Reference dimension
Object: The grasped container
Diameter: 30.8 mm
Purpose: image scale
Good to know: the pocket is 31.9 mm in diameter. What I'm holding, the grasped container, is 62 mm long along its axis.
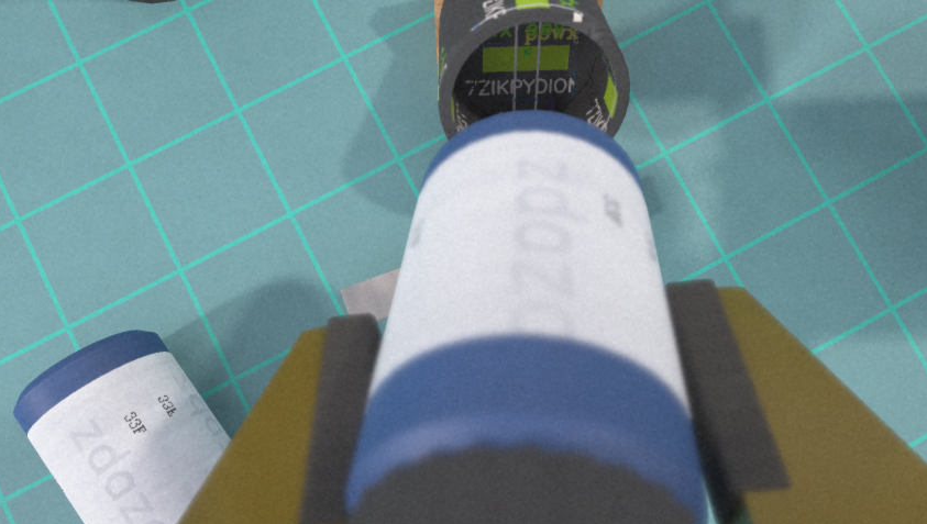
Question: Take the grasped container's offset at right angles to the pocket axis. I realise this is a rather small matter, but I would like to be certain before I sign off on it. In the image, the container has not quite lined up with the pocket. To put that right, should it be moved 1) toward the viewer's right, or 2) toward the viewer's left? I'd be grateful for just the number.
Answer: 1
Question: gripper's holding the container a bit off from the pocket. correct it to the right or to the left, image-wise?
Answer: to the right
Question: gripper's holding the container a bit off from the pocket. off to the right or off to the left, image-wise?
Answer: to the left
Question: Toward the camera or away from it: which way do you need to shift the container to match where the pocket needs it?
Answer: Away
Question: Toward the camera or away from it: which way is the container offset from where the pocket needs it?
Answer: Toward
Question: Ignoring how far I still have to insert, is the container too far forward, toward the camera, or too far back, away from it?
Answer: It's too far forward.
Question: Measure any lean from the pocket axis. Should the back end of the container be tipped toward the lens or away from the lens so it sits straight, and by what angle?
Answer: Away from the lens, 2°
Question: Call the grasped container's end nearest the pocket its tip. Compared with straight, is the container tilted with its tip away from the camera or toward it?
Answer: It's tilted with its tip away from the camera.
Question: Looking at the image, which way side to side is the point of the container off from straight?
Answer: Right
